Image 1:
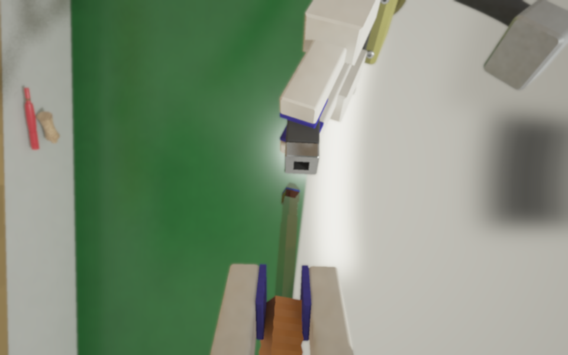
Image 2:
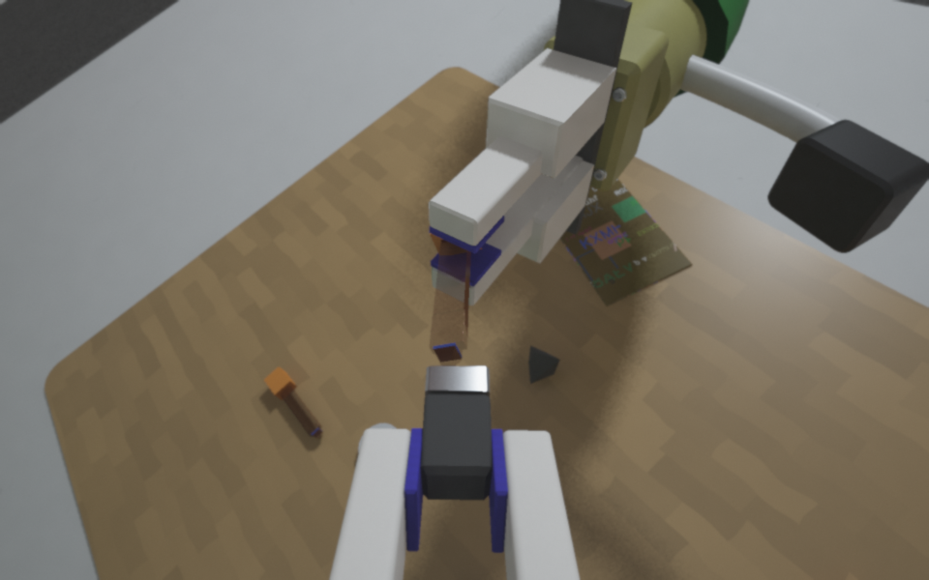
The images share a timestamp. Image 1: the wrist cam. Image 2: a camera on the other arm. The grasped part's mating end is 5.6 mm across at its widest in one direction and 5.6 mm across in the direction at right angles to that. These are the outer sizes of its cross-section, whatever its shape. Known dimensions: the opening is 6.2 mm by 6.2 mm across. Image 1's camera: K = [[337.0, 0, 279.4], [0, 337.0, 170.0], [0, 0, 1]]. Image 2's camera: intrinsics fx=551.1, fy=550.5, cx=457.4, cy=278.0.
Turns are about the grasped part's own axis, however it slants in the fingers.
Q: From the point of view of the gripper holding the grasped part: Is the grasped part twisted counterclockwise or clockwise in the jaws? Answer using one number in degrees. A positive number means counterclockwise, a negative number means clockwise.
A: -18.4
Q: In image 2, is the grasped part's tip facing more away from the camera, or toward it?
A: Toward
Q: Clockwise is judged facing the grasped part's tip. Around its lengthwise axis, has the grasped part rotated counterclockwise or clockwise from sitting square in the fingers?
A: Counterclockwise
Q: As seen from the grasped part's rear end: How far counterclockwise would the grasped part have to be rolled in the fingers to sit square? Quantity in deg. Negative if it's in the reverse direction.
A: 18.4
